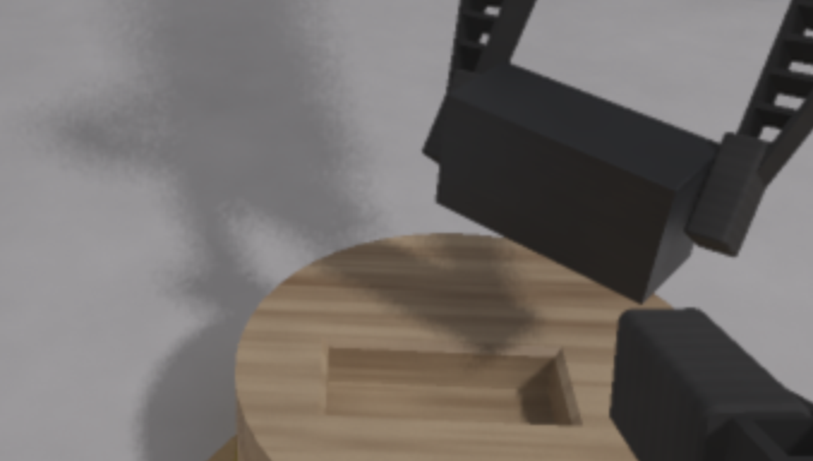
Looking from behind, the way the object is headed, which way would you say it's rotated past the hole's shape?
Clockwise.
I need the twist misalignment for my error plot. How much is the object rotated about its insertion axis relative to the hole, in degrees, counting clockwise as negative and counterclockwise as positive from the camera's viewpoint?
-40.2°
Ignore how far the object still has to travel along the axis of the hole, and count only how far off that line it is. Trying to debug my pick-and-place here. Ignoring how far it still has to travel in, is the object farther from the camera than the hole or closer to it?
Farther
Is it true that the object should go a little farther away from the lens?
No
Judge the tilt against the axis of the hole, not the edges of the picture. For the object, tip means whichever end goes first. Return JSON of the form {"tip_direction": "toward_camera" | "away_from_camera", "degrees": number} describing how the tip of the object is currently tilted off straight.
{"tip_direction": "away_from_camera", "degrees": 4.7}
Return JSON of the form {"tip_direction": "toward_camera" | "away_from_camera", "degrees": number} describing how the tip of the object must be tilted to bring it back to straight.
{"tip_direction": "toward_camera", "degrees": 4.7}
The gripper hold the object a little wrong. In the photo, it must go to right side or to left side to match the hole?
Left side
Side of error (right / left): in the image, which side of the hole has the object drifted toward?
Right
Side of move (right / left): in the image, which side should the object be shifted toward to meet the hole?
Left
